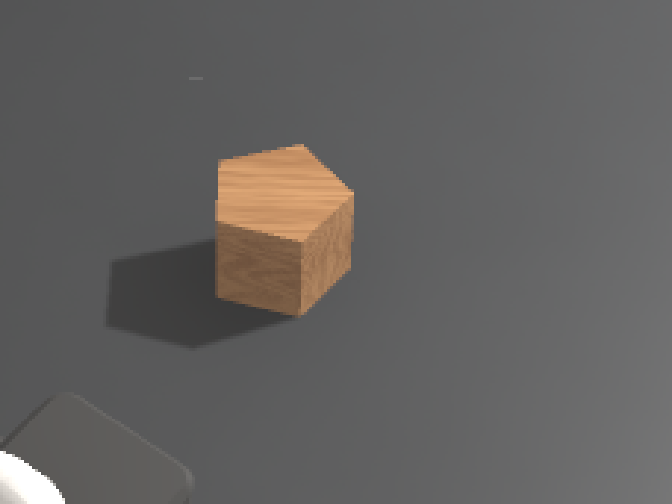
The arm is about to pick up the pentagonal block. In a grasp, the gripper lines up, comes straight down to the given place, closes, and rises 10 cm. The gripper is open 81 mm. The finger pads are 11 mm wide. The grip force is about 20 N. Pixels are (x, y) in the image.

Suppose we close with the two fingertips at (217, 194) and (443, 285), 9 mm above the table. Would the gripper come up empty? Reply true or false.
false
